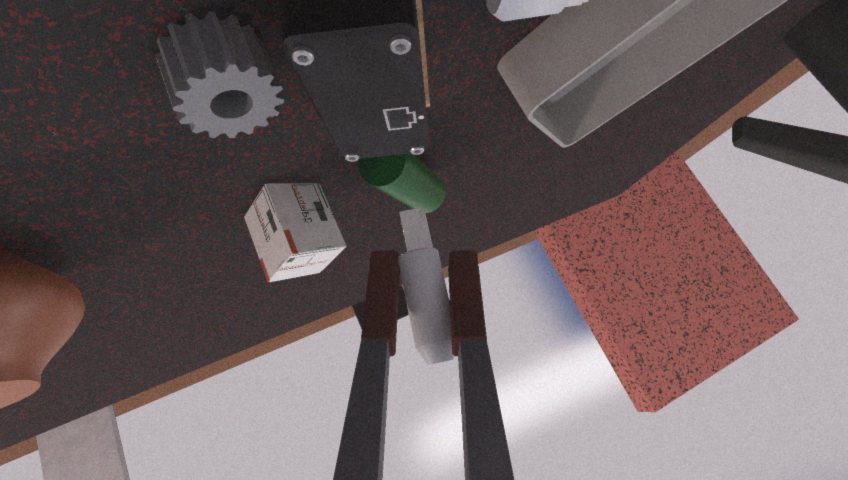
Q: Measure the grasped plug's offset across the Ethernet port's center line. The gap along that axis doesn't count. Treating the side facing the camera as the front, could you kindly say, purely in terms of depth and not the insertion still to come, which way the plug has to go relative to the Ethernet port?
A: Toward the front
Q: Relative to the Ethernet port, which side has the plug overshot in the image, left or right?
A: Right
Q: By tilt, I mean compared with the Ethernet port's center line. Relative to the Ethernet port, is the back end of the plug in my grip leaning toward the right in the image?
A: Yes
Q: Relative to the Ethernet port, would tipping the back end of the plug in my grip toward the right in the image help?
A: No
